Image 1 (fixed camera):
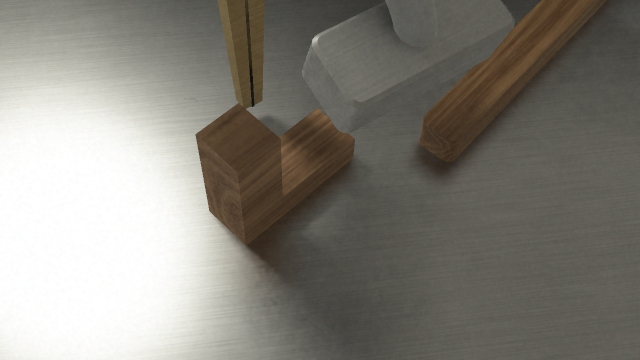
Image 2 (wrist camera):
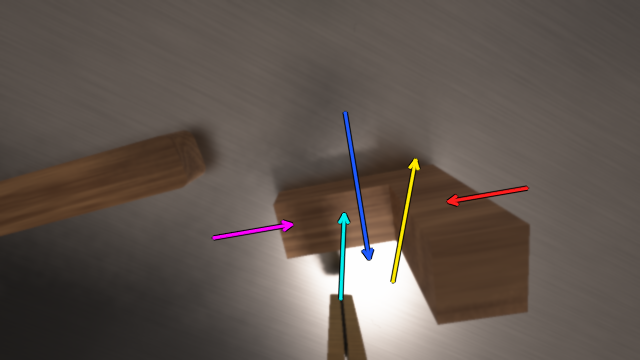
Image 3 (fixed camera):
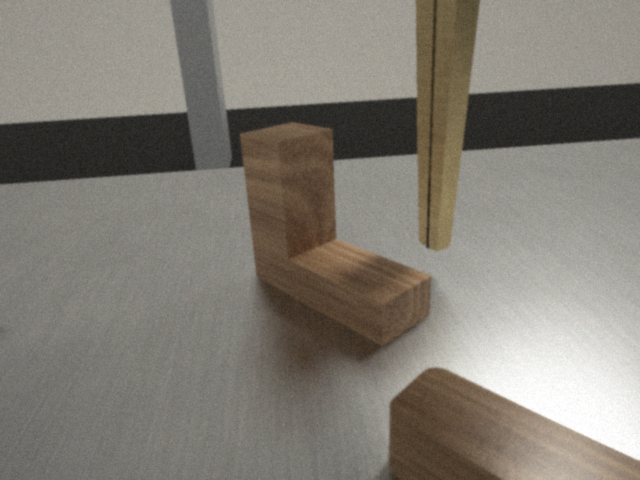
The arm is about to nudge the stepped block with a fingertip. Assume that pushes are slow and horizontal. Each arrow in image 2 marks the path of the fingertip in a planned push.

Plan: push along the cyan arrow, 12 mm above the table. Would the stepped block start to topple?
No
